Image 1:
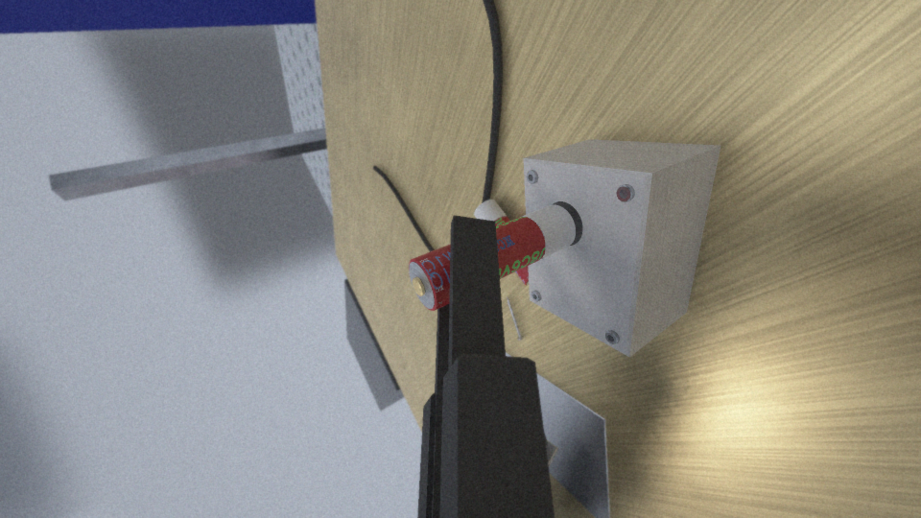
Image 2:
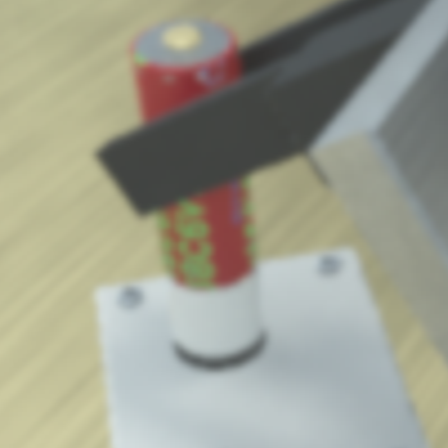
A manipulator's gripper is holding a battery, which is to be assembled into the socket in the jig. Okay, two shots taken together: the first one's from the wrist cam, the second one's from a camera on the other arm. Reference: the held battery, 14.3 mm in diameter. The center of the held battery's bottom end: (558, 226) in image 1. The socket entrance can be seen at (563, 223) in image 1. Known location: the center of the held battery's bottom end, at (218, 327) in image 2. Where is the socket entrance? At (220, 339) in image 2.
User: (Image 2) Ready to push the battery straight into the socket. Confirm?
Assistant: Yes. It's lined up and straight, so push it straight in.
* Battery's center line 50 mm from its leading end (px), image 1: (421, 285)
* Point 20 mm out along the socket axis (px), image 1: (517, 244)
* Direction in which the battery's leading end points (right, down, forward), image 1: [0.82, -0.34, 0.45]
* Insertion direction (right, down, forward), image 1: [0.82, -0.34, 0.45]
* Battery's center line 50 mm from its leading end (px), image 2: (183, 42)
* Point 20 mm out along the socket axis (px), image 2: (207, 238)
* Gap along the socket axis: 2.5 mm
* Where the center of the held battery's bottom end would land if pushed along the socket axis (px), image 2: (220, 339)
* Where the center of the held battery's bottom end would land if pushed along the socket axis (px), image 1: (563, 223)
